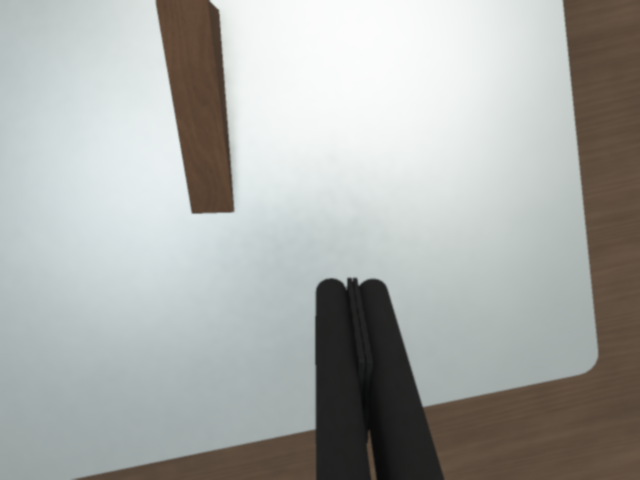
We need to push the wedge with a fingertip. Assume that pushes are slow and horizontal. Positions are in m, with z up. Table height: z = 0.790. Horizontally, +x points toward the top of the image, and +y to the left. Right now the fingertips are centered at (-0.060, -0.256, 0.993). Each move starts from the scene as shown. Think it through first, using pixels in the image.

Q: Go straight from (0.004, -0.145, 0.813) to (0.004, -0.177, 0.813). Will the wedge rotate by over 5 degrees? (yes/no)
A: Center of mass: (198, 86)
Path: (124, 73) to (183, 72)
Looking along the push, its line passes 0.007 m left of the center of mass.
Pushing on the left turns it clockwise.
Answer: yes

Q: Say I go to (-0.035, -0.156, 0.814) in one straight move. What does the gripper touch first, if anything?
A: Path of the gripper's tip: (350, 311) to (149, 146)
Height above the table: 0.203 m to 0.024 m
Nothing is in the way.
Answer: Nothing

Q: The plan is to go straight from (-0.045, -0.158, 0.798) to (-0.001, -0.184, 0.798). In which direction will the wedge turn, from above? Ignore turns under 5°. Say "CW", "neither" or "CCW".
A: Center of mass: (198, 86)
Path: (163, 162) to (202, 84)
Looking along the push, its line passes 0.001 m right of the center of mass.
The fingertip meets that side 58° from head-on, so it slides along it, and the force ends up right of the center of mass.
That turns it counterclockwise.
Answer: CCW
